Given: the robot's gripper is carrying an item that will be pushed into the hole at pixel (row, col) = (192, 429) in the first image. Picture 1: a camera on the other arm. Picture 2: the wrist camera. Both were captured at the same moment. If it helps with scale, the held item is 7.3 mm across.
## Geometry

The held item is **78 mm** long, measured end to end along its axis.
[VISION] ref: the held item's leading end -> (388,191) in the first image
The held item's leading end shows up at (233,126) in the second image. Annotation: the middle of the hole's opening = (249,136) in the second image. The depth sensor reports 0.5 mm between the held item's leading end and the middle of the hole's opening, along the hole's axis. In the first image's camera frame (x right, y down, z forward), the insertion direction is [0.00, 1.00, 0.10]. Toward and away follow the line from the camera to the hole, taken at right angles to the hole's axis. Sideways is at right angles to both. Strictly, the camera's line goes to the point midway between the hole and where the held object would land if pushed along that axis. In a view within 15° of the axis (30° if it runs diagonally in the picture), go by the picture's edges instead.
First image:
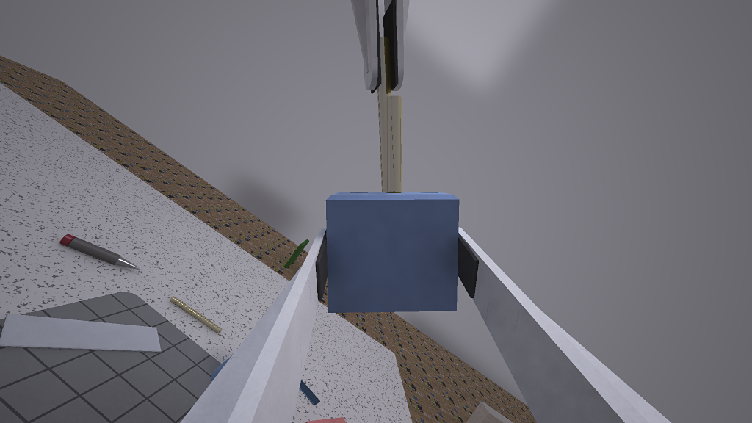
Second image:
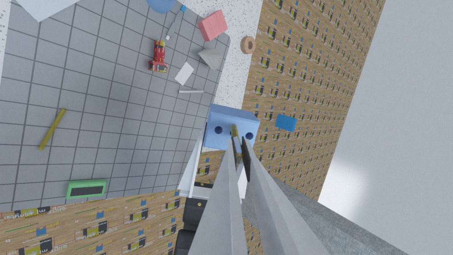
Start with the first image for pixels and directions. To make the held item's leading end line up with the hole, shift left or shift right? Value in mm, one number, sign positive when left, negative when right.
-21.4
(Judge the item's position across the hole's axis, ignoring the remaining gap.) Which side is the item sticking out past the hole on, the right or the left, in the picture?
left
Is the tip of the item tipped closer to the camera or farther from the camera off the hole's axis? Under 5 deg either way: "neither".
neither
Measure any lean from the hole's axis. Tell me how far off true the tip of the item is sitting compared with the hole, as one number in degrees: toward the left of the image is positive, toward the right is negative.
-2°
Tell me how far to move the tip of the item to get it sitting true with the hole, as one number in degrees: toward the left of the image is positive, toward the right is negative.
2°
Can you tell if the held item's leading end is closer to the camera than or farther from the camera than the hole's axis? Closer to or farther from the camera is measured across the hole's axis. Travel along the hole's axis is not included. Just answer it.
Farther
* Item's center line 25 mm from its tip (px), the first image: (386,144)
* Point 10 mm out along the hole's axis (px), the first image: (429,173)
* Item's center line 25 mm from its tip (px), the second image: (235,134)
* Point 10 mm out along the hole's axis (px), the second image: (251,139)
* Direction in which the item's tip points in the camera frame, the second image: [-0.02, -0.31, 0.95]
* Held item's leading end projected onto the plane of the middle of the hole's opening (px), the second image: (233,126)
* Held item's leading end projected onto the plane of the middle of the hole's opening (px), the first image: (388,192)
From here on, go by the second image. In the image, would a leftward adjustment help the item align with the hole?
No
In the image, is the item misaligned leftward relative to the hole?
Yes
